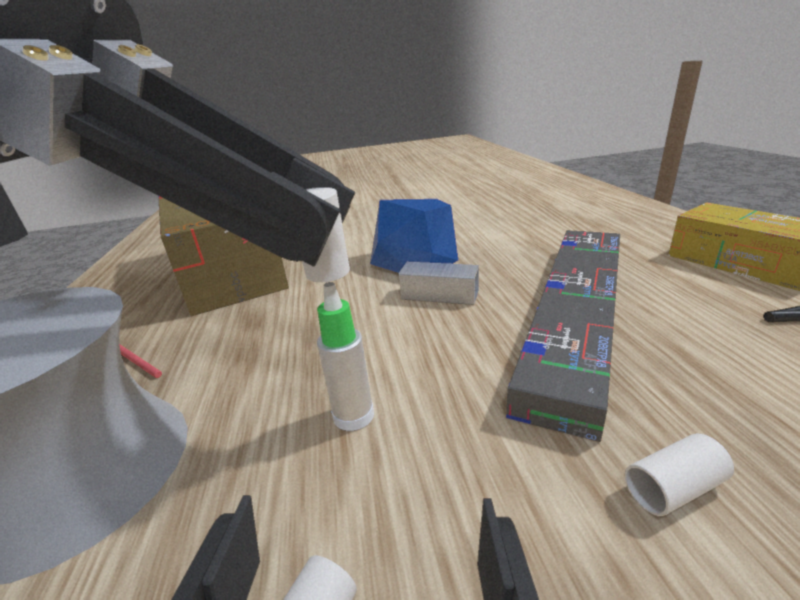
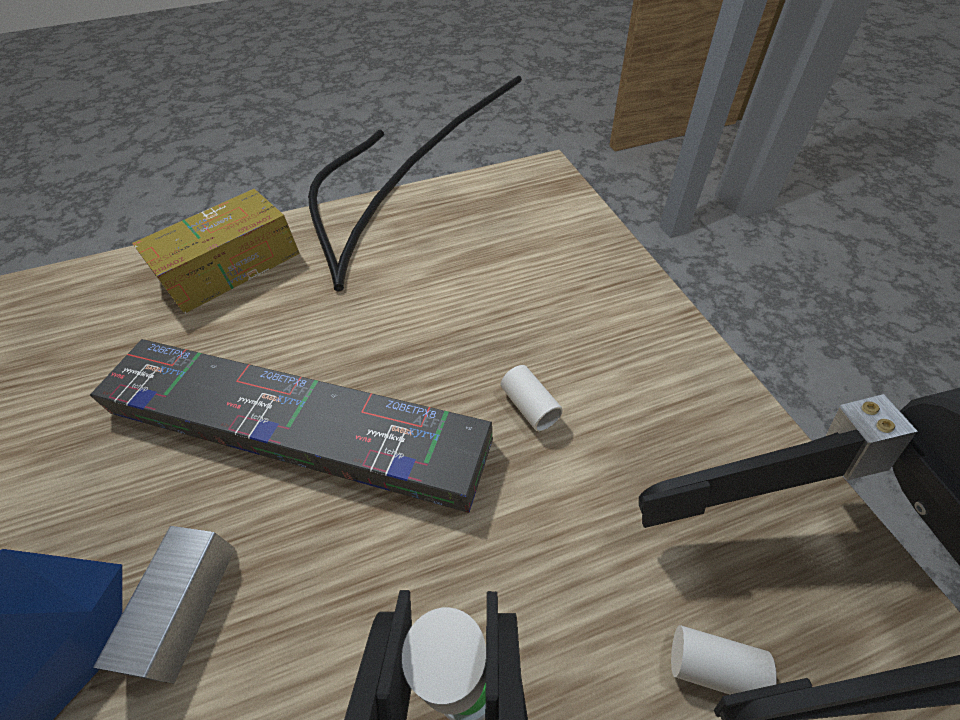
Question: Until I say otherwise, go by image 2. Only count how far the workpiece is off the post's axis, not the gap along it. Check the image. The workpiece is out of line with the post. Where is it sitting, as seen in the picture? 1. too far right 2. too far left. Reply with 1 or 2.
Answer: 2
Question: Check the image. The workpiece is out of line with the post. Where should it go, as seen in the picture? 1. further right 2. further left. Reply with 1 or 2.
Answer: 1
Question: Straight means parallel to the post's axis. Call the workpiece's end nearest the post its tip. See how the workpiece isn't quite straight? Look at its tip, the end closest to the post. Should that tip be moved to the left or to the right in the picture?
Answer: Right
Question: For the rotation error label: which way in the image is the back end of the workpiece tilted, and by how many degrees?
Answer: Right, 2°
